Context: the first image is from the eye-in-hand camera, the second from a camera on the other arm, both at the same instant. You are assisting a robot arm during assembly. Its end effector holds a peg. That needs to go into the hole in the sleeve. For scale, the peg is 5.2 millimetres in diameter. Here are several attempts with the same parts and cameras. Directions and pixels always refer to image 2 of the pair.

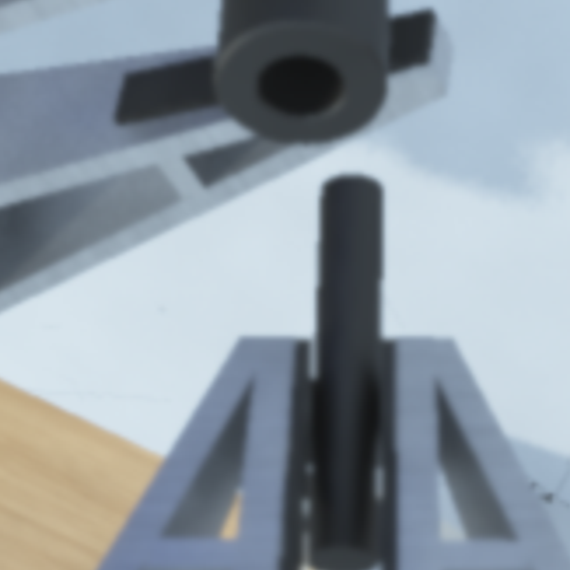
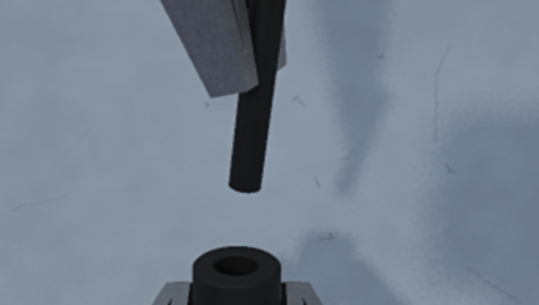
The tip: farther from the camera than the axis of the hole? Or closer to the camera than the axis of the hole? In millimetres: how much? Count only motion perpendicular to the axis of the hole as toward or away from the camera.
4 mm farther
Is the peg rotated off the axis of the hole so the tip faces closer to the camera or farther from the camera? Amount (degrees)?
3° farther
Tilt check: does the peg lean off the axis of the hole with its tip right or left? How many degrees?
7° left
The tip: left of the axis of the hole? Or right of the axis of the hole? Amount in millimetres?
1 mm right

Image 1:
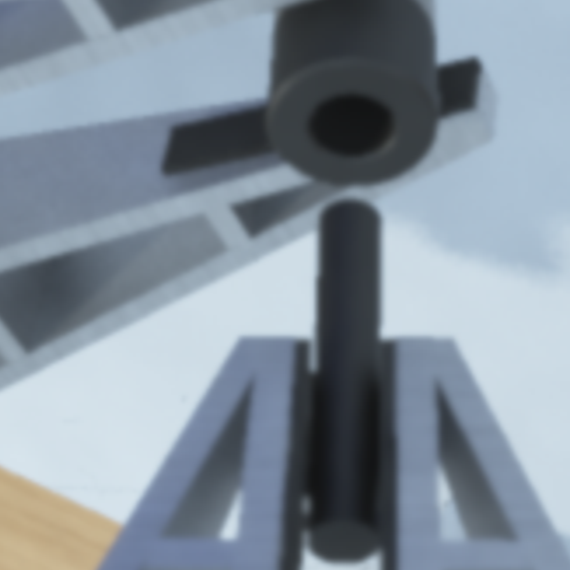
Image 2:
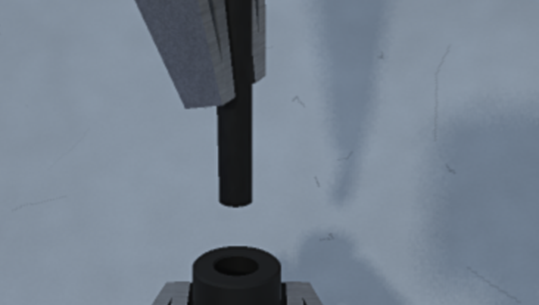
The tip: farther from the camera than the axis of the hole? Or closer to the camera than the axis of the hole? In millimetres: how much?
0 mm
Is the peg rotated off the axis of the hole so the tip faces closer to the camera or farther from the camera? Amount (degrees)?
0°
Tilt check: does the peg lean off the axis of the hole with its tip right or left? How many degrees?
0°
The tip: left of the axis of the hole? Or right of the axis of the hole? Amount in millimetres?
0 mm

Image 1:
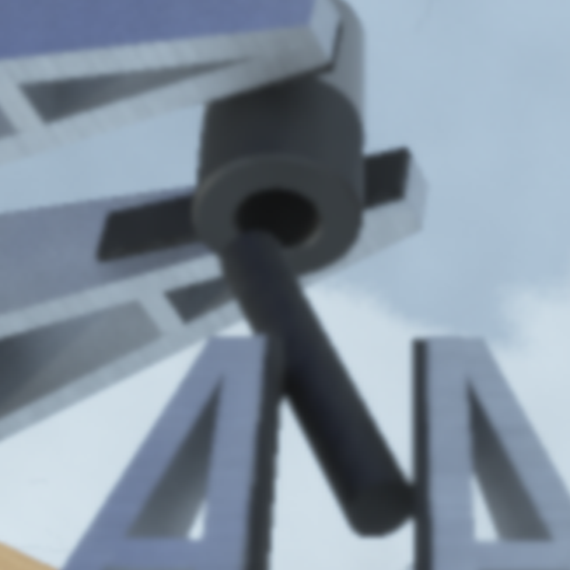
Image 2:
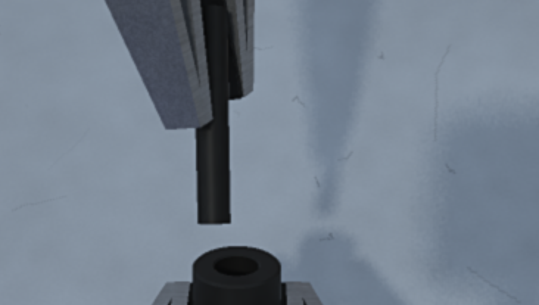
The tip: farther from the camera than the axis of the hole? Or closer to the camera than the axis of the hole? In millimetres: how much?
0 mm
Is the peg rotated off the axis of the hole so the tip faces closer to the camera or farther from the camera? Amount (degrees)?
22° closer
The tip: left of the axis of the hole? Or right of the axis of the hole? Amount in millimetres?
3 mm left

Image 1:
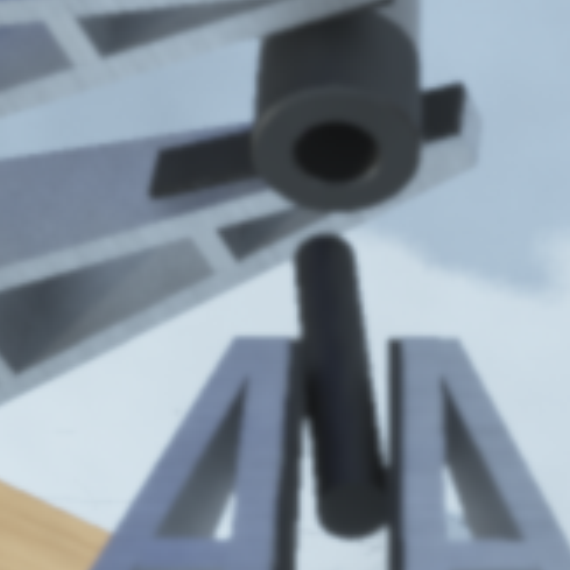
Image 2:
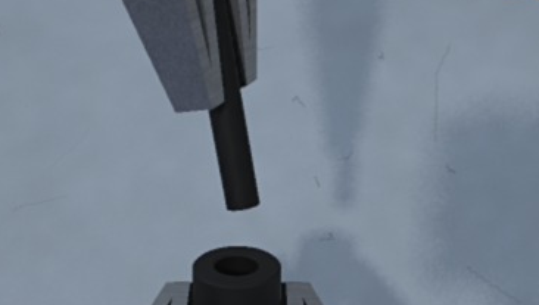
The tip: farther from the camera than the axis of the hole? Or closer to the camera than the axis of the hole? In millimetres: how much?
1 mm closer
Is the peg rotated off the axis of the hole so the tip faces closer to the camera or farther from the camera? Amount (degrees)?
10° closer
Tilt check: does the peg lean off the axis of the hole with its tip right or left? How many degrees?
10° right
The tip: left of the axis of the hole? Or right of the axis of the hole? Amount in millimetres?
1 mm right

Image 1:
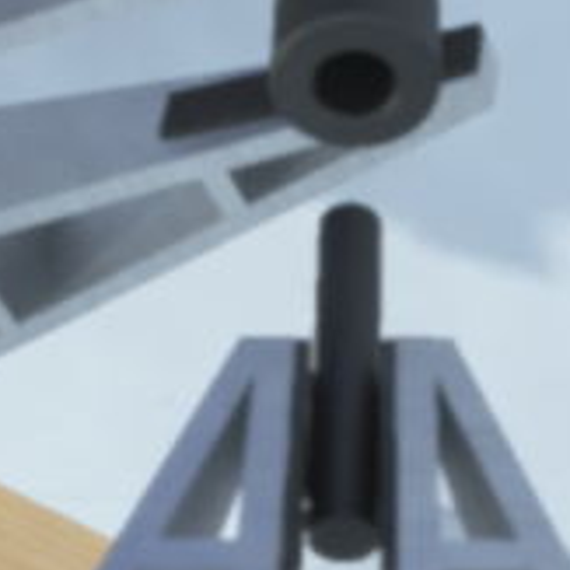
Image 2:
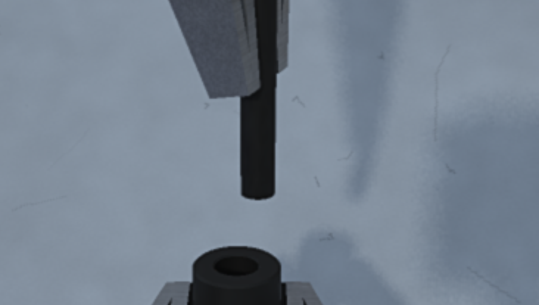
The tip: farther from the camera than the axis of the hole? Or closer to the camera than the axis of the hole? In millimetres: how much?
2 mm closer
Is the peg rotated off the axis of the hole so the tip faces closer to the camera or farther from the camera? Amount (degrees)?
0°
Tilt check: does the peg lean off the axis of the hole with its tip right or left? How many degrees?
0°
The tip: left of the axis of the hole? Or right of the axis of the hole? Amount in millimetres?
3 mm right

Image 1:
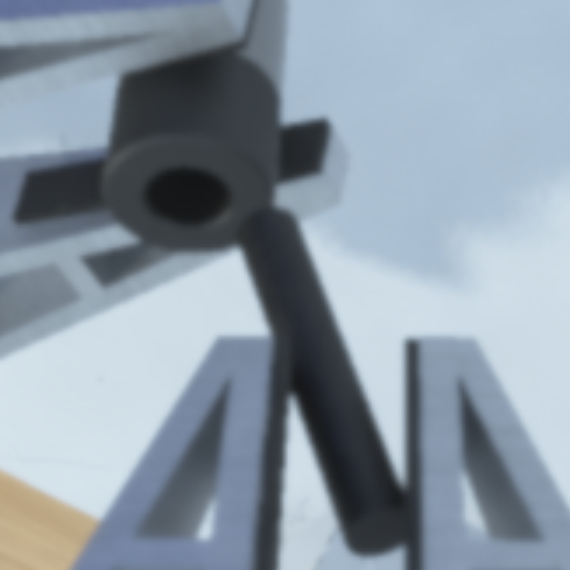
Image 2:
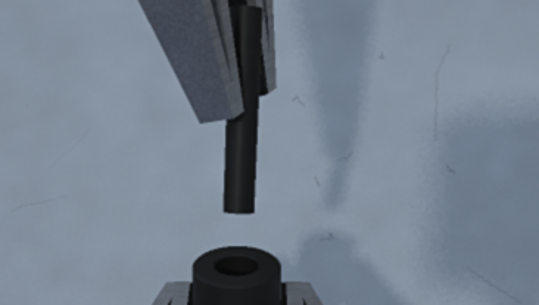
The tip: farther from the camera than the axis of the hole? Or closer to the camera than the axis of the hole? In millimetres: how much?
8 mm farther
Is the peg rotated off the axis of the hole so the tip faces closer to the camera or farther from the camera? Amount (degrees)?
18° closer
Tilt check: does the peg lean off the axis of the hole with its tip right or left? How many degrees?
3° left
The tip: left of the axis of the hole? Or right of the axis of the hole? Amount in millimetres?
0 mm
